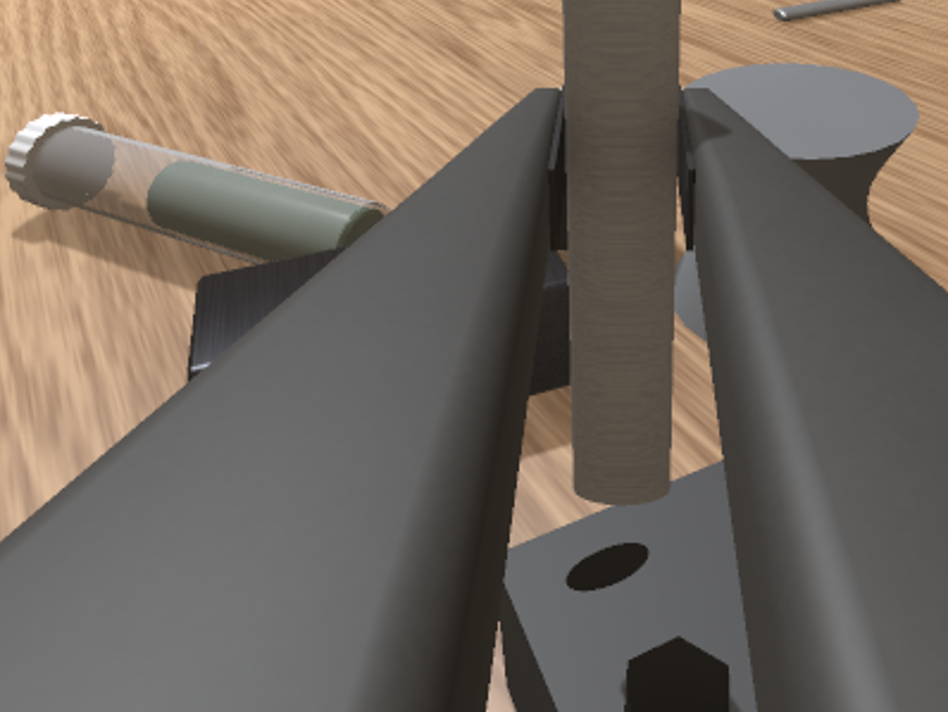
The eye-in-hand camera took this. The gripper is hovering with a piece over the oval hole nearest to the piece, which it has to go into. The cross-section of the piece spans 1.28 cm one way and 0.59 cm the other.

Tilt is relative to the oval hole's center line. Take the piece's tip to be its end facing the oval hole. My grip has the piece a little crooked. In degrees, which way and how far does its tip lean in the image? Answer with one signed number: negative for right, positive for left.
1.9°
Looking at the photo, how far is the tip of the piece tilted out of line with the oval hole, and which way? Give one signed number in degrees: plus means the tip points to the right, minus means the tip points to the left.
-1.9°
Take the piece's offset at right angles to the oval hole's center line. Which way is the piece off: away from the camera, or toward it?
toward
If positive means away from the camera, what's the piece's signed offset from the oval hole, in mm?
-5.8 mm
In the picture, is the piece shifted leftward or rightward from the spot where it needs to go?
It's shifted rightward.
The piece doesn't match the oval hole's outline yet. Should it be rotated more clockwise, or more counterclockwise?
It should be rotated more counterclockwise.
